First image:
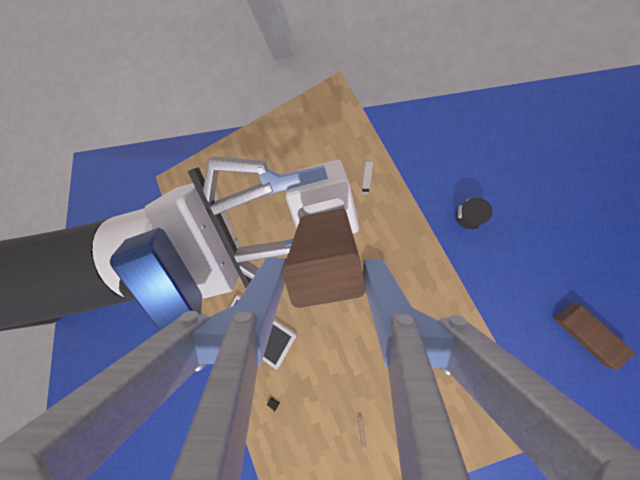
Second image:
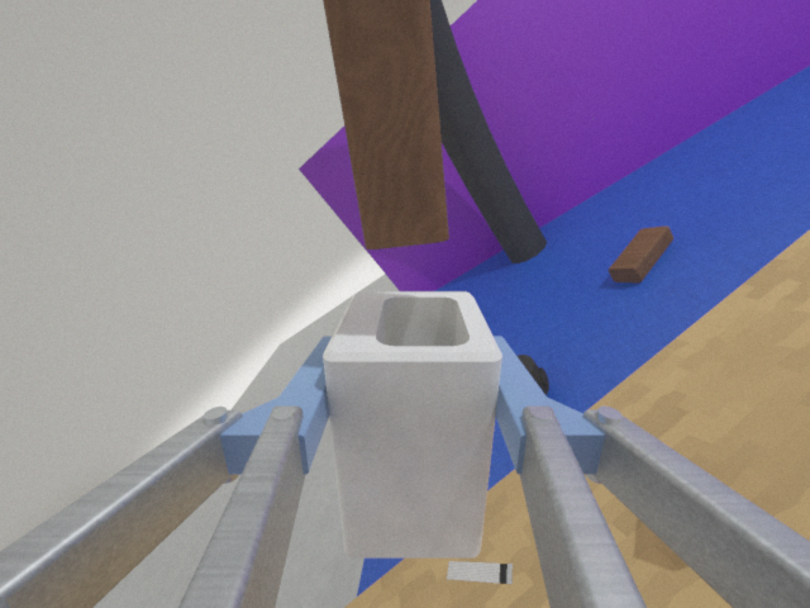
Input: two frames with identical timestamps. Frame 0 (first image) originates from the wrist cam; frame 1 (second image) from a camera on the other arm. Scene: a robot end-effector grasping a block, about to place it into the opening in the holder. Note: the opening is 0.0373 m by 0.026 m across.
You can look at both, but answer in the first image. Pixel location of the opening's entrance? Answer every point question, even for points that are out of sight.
x=323, y=218

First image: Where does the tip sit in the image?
x=325, y=226

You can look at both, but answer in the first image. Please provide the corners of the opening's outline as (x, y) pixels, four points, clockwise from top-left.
x=295, y=208, x=342, y=196, x=349, y=227, x=304, y=237

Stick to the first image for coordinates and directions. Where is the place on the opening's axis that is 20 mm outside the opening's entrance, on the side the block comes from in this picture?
x=323, y=228

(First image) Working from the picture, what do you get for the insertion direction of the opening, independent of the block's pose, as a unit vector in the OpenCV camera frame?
[-0.02, -0.45, 0.89]

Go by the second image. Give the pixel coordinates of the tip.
x=410, y=234

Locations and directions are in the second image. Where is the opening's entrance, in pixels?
x=421, y=317

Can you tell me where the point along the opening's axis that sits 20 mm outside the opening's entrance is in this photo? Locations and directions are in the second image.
x=422, y=254

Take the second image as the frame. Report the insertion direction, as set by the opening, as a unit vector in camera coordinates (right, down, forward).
[0.00, 0.93, 0.36]

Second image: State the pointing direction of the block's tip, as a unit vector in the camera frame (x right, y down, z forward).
[0.12, 0.93, 0.35]

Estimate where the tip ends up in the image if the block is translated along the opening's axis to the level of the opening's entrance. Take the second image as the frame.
x=410, y=314

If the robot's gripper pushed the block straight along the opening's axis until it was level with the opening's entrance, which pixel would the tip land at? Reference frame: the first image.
x=324, y=213

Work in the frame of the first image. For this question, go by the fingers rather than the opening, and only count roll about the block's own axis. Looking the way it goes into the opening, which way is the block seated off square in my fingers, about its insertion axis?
Counterclockwise

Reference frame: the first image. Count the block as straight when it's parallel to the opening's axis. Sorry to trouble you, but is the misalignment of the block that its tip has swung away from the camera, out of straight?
Yes

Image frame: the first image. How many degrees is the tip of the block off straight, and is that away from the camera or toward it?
7°, away from the camera

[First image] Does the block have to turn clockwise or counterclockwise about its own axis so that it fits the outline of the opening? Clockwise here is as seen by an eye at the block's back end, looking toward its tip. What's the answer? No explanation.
counterclockwise

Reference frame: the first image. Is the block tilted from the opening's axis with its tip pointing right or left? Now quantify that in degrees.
right, 1°

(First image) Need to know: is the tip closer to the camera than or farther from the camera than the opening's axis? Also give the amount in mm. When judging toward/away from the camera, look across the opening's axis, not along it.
closer, 4.0 mm
